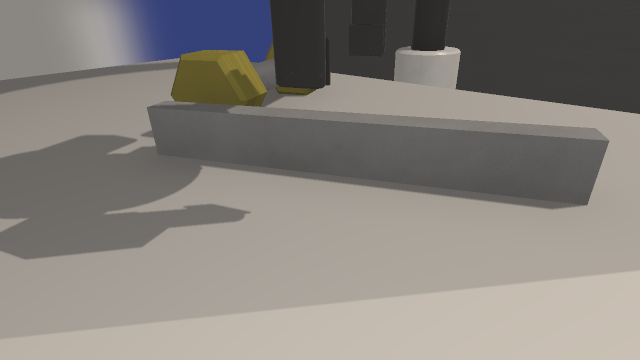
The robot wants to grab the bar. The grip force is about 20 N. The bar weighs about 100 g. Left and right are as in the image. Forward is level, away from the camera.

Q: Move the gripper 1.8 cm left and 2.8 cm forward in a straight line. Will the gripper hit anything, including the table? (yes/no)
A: no
